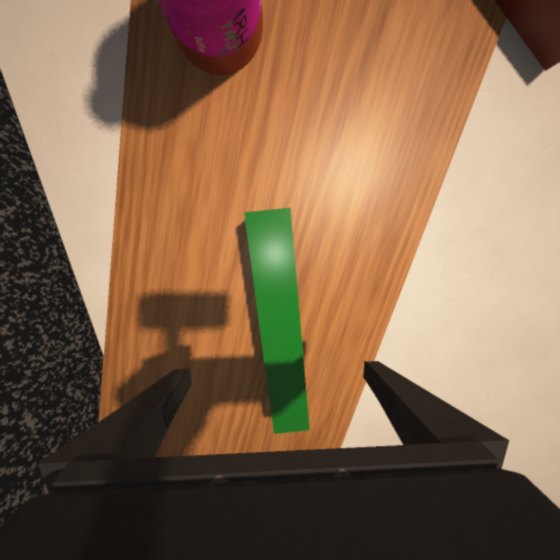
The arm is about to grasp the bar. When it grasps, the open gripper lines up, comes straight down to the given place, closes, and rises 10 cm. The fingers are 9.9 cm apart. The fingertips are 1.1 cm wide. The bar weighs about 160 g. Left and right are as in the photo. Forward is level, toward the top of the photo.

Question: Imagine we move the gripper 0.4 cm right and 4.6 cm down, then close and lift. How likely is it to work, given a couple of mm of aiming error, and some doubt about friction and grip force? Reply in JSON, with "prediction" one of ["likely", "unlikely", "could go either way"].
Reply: {"prediction": "could go either way"}

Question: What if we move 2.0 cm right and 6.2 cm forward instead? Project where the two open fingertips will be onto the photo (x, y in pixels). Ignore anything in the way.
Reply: (220, 268) and (412, 263)

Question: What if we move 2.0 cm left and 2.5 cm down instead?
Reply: (176, 351) and (319, 346)

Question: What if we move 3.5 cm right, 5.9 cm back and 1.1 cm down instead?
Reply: (257, 437) and (398, 430)

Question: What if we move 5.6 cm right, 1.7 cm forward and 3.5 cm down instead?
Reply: (285, 321) and (418, 317)

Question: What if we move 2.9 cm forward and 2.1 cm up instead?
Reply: (164, 349) and (389, 341)

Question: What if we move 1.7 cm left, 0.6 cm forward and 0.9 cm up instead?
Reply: (149, 377) and (339, 370)

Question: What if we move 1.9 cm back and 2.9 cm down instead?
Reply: (210, 371) and (343, 366)
